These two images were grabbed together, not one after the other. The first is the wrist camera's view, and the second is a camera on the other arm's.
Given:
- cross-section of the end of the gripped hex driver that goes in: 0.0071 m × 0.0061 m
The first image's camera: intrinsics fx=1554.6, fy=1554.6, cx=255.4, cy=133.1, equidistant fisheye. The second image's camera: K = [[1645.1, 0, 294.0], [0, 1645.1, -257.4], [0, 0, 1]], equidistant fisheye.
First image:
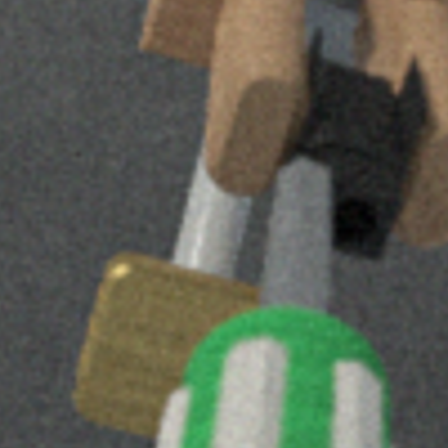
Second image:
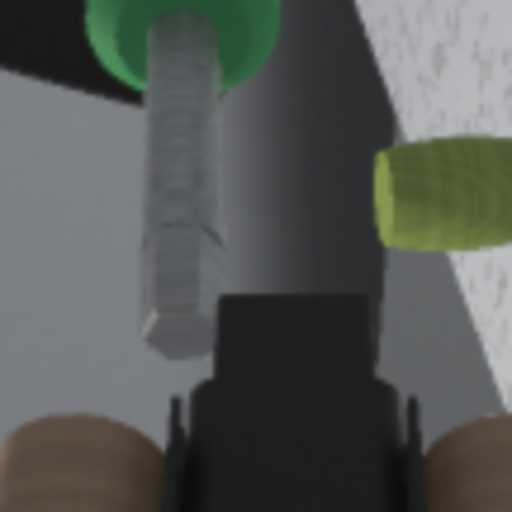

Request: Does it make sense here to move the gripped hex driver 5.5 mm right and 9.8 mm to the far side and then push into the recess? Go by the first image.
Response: No. Swing the gripped hex driver's tail end 3° right, pivoting on its tip. Twist it 6° counterclockwise, as seen from its tail end. Then make that move, and guide it straight in.
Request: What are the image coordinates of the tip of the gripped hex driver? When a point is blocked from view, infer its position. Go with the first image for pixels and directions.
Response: (304, 182)
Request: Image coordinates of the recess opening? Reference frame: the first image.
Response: (352, 221)
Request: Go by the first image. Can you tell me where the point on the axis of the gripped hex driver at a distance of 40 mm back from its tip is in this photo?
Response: (288, 366)
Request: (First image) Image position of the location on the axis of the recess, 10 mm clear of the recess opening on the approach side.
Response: (355, 259)
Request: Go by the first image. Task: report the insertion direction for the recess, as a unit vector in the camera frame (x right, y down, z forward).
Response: [0.01, -0.42, 0.91]
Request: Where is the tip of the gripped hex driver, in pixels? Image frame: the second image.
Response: (182, 336)
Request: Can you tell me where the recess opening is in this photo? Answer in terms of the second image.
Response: (294, 339)
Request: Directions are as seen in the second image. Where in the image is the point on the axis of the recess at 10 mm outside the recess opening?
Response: (294, 251)
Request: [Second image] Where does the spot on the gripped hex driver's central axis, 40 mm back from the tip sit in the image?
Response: (182, 49)
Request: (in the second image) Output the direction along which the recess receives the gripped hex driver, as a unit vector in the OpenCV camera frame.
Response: [0.00, 0.39, -0.92]
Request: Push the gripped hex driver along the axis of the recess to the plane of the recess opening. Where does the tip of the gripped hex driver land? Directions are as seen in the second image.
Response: (177, 403)
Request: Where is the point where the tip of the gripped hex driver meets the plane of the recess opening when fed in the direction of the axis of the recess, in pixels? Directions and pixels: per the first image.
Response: (303, 155)
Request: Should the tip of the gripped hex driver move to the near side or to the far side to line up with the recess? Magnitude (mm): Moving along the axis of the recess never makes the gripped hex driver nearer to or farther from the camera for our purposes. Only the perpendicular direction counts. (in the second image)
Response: near side, 7.4 mm
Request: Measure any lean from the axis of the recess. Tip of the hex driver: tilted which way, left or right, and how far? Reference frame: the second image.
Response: 3° to the right
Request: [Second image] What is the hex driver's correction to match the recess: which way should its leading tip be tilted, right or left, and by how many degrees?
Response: Left, 3 degrees
